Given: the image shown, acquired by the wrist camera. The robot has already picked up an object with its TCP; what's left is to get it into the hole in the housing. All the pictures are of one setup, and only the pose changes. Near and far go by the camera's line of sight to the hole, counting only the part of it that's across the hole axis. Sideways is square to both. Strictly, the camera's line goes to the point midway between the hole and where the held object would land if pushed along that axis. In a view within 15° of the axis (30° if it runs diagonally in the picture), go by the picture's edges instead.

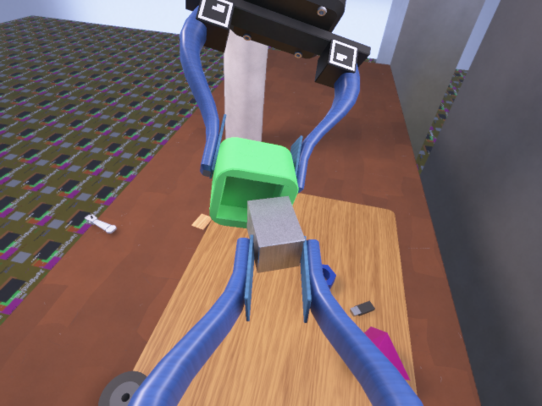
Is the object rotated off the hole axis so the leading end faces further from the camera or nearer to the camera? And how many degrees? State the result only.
3° nearer
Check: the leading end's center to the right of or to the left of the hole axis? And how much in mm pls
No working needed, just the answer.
8 mm right
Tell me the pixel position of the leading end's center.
(266, 212)
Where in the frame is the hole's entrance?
(248, 202)
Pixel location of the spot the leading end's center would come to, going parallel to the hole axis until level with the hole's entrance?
(266, 205)

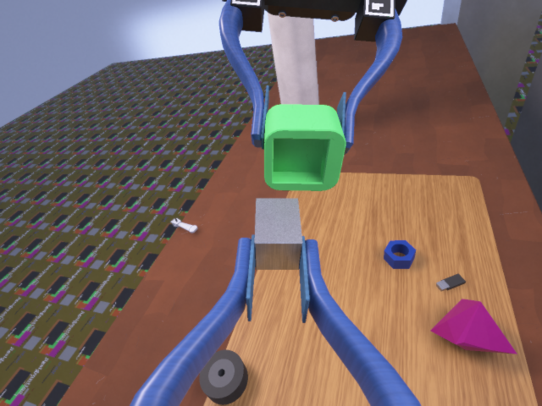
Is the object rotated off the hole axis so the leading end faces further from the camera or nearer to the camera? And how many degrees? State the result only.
2° nearer
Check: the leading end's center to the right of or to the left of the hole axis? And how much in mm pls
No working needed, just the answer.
12 mm left
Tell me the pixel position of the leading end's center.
(276, 212)
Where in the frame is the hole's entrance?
(299, 162)
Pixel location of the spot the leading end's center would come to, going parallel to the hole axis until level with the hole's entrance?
(276, 183)

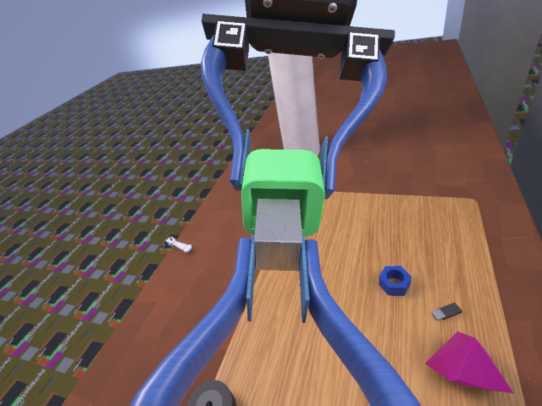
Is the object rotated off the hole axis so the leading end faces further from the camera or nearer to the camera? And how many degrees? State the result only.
0°
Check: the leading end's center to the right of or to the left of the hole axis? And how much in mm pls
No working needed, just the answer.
0 mm
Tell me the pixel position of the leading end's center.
(277, 213)
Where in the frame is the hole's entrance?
(277, 210)
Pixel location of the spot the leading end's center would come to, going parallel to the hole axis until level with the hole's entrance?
(277, 210)

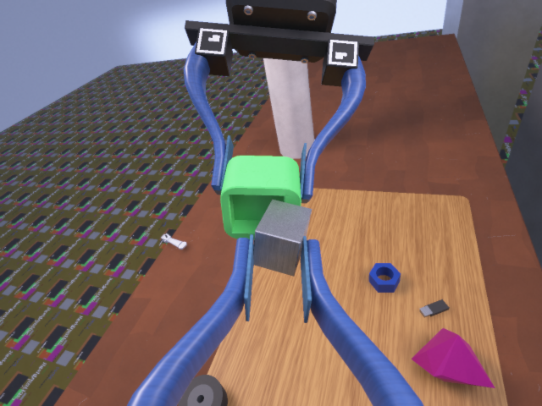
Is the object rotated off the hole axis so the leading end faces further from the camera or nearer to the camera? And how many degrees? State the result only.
10° further
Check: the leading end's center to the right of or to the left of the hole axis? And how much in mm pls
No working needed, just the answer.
16 mm right
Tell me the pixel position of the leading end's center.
(289, 220)
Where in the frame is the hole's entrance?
(256, 215)
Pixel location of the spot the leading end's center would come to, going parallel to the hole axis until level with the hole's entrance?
(289, 212)

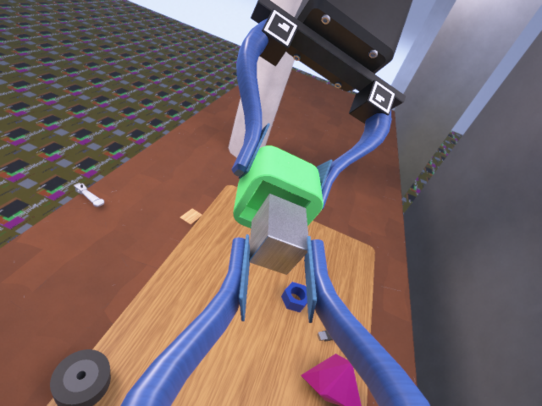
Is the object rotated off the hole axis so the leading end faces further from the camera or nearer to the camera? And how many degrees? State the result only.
0°
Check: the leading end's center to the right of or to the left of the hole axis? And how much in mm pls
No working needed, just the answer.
2 mm right
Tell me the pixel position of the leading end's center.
(278, 213)
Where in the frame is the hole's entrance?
(274, 209)
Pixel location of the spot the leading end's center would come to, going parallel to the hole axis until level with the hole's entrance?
(278, 203)

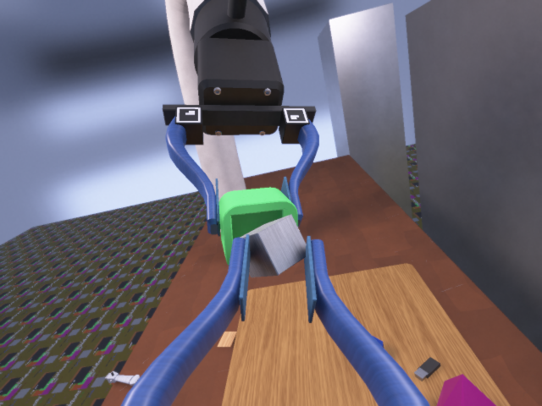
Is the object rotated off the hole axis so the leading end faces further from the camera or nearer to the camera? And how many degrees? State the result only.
22° further
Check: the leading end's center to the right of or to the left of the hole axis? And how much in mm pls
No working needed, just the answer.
3 mm left
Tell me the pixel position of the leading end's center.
(257, 250)
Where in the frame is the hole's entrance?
(258, 236)
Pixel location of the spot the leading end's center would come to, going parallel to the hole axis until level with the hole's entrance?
(253, 241)
